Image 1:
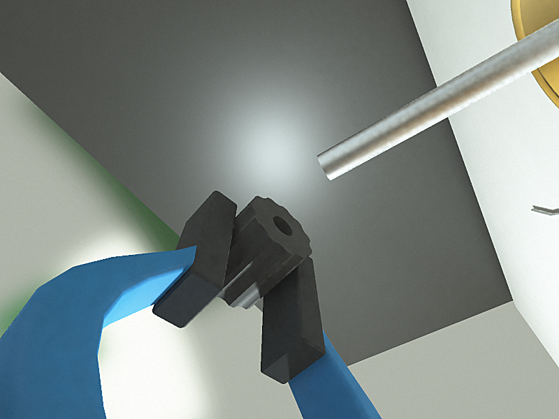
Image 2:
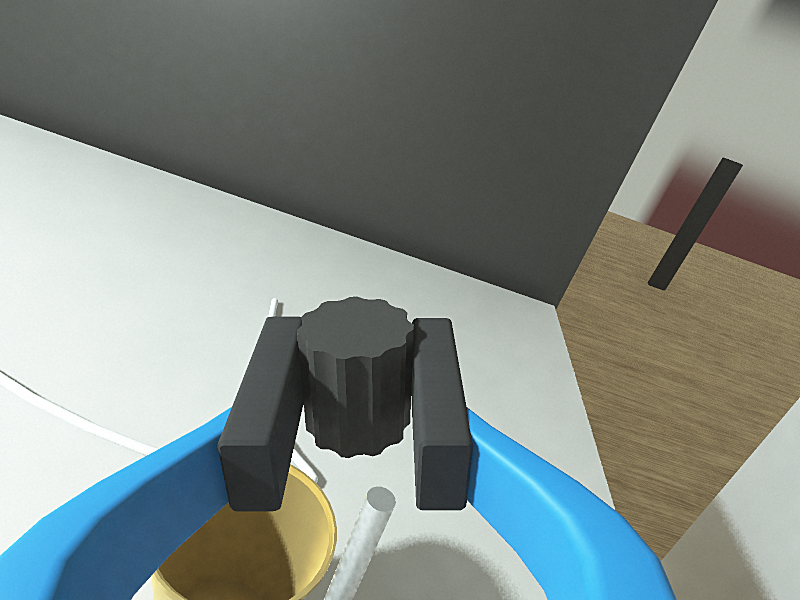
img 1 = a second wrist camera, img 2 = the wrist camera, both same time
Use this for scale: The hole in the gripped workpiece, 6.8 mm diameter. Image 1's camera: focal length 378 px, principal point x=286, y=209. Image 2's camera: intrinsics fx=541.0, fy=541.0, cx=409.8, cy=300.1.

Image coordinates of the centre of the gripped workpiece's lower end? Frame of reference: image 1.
x=282, y=225

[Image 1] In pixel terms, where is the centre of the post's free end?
x=324, y=167

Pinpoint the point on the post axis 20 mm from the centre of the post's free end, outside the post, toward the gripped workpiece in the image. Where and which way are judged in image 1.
x=251, y=208

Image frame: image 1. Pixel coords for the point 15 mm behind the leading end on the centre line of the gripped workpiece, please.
x=246, y=260

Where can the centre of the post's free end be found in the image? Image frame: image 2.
x=381, y=498

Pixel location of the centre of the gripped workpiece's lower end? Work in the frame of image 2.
x=358, y=419

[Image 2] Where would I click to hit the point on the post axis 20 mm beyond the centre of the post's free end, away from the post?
x=410, y=430

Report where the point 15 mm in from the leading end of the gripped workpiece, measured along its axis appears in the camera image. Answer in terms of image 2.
x=356, y=358

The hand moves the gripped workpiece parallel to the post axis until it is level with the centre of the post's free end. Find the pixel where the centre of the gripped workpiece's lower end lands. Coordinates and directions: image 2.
x=337, y=478

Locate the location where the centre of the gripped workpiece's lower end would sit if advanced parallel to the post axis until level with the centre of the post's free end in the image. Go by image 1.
x=342, y=194

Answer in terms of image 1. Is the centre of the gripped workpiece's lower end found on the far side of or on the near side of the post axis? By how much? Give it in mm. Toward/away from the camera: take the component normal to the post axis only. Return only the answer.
7.2 mm to the far side

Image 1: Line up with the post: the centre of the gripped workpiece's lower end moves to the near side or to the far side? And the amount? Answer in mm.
7.2 mm to the near side

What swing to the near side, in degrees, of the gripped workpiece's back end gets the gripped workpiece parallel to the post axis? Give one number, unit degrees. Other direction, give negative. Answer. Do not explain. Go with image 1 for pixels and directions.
+6.9

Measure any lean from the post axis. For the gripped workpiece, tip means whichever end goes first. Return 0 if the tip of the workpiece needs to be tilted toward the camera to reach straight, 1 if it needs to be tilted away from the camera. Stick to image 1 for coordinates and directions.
1

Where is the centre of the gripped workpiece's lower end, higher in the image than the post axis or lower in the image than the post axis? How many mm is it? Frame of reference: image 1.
7.6 mm lower

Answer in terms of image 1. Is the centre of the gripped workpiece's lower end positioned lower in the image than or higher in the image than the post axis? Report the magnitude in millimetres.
7.6 mm lower

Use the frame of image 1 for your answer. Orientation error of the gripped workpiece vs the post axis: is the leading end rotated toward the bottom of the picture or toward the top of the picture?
Up

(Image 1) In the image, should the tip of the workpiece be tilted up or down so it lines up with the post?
down
